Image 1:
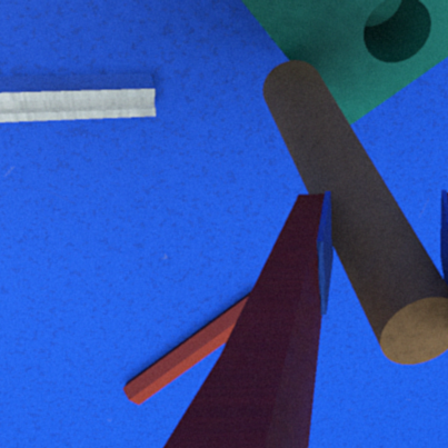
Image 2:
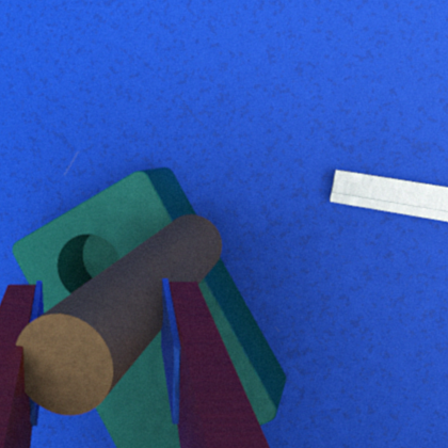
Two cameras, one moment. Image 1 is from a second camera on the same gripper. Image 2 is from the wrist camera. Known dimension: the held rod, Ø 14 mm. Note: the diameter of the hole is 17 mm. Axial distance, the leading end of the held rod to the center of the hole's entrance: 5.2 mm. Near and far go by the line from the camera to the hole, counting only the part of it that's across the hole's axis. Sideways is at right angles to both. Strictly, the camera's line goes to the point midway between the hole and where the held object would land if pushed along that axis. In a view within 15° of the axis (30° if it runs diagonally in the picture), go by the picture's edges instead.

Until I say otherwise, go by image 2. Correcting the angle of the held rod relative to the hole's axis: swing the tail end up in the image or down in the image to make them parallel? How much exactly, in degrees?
up, 3 degrees
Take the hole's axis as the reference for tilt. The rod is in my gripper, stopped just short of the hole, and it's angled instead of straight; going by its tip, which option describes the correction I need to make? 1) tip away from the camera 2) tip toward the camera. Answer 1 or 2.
1
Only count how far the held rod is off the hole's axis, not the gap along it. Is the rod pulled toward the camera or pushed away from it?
pulled
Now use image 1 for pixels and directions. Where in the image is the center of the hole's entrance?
x=397, y=30
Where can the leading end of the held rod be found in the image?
x=292, y=88
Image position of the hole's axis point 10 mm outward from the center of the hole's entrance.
x=412, y=50
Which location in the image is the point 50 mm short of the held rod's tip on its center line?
x=358, y=210
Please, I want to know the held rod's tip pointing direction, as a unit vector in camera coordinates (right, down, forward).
[-0.34, -0.60, 0.72]
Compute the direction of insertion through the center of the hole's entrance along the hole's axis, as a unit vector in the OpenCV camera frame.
[-0.34, -0.65, 0.68]
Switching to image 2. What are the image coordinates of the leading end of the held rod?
x=192, y=244
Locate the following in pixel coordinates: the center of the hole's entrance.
x=88, y=267
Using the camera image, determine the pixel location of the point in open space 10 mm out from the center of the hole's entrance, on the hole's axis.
x=75, y=274
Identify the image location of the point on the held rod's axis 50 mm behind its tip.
x=132, y=299
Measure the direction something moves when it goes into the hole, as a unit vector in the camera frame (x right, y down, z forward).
[0.32, -0.11, 0.94]
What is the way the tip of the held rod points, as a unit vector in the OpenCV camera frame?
[0.32, -0.17, 0.93]
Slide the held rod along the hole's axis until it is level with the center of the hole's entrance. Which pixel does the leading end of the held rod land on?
x=196, y=241
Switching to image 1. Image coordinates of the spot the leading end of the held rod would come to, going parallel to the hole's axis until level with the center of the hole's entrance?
x=287, y=77
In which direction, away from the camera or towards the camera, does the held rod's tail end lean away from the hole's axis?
towards
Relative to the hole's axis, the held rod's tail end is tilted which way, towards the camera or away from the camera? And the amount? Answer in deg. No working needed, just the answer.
towards, 3 degrees
